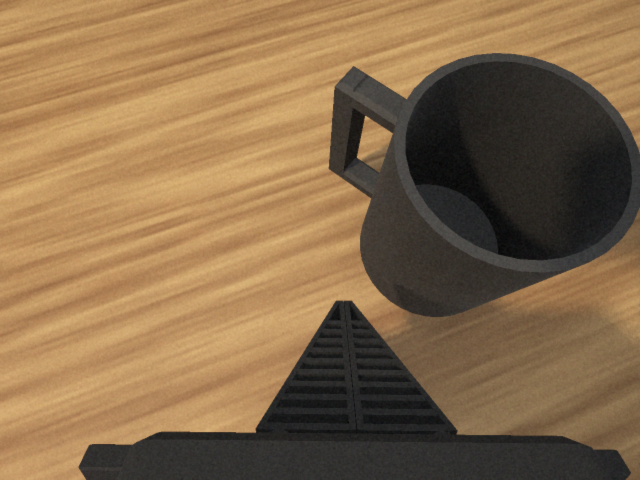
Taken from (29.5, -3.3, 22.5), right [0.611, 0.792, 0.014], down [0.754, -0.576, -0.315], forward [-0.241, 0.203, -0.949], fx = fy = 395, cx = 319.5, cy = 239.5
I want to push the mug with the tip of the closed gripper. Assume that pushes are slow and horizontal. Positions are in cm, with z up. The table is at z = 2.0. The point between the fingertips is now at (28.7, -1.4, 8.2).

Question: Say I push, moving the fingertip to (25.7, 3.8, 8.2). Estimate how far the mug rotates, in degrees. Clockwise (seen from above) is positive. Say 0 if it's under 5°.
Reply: 14
